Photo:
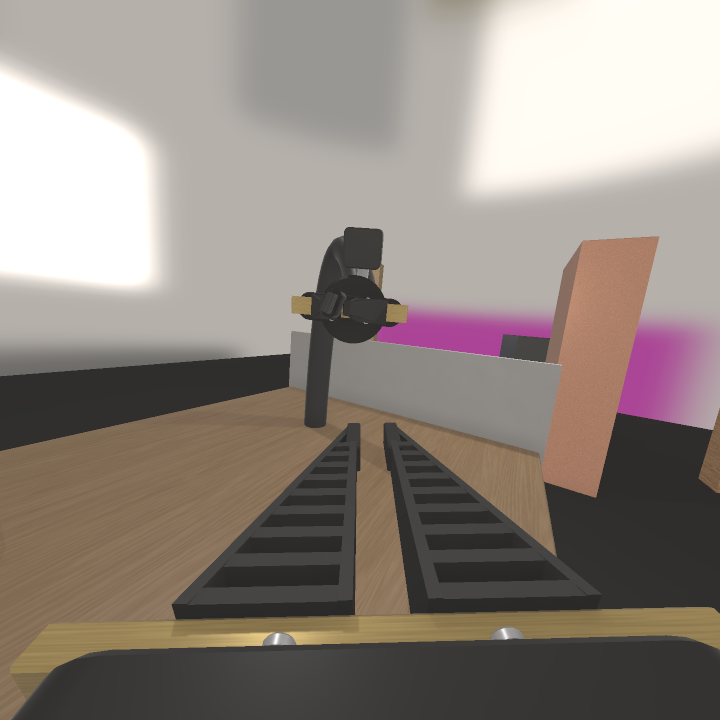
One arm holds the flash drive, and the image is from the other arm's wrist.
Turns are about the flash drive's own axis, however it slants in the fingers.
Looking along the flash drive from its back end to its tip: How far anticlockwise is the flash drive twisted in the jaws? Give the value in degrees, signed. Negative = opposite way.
18
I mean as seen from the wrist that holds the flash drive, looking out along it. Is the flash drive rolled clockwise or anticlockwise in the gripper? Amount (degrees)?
Anticlockwise, 18°
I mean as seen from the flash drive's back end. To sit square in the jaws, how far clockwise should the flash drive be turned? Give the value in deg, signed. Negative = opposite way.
18
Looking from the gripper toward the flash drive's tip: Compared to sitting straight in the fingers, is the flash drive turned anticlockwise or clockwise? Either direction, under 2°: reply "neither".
Anticlockwise
